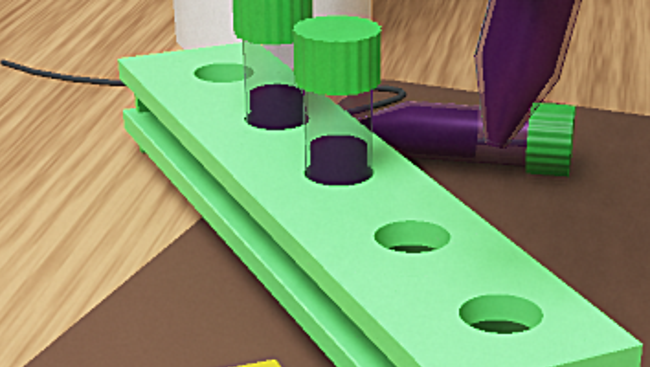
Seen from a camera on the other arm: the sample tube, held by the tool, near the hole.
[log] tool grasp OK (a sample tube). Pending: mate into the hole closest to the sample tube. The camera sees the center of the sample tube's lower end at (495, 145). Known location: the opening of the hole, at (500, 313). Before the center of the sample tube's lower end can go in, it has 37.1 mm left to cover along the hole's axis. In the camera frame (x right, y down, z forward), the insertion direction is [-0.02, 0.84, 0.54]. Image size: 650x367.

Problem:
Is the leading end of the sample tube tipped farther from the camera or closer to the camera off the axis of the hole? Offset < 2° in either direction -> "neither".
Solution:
closer
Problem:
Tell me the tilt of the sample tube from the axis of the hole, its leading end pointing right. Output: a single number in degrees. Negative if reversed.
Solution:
-13
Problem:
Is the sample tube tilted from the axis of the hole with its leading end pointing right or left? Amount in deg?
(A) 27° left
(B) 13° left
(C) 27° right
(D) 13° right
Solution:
B
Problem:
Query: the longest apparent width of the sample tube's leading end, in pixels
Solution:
22
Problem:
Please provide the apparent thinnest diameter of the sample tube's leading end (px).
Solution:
3
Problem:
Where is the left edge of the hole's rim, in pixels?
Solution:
(458, 311)
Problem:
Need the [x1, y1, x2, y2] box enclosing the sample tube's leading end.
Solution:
[484, 142, 505, 148]
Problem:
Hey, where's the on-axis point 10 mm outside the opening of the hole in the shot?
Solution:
(503, 269)
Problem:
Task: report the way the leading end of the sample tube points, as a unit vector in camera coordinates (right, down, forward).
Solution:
[-0.25, 0.91, 0.34]
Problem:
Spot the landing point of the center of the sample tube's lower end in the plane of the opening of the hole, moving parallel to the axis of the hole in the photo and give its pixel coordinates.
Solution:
(486, 317)
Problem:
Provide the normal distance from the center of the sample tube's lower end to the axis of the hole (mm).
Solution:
3
